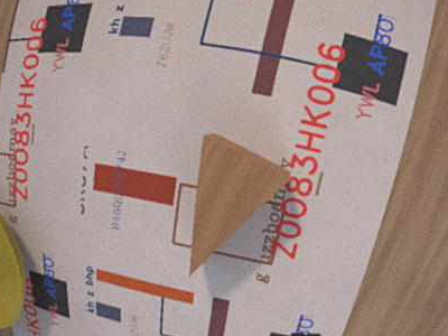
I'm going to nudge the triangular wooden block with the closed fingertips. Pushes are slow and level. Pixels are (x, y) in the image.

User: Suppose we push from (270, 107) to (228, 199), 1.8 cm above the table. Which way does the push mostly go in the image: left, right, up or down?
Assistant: down

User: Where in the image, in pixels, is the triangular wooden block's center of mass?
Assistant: (229, 193)

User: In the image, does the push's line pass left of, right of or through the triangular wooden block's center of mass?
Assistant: Through it

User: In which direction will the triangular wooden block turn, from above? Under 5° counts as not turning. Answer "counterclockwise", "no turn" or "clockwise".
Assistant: no turn
